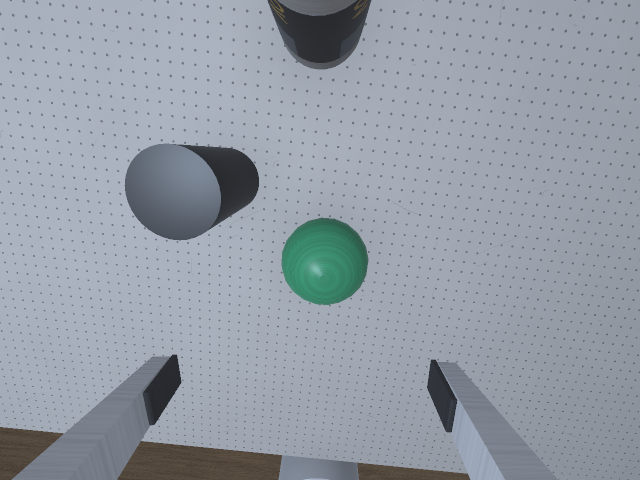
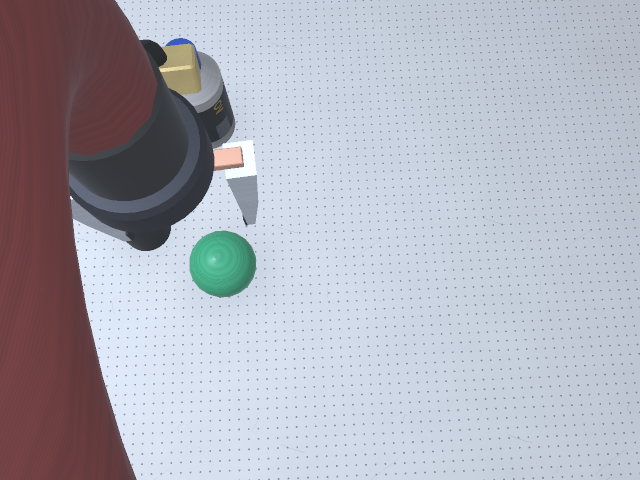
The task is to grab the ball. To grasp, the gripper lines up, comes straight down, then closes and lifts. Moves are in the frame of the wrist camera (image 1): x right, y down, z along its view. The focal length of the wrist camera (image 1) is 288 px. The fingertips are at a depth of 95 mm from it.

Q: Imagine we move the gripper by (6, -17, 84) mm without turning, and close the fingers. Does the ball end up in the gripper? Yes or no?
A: No

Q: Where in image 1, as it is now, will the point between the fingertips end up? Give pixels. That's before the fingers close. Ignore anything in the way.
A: (319, 282)

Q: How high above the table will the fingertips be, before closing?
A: 59 mm

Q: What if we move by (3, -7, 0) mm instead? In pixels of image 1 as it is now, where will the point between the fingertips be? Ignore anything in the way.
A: (312, 350)

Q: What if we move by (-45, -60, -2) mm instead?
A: (162, 187)
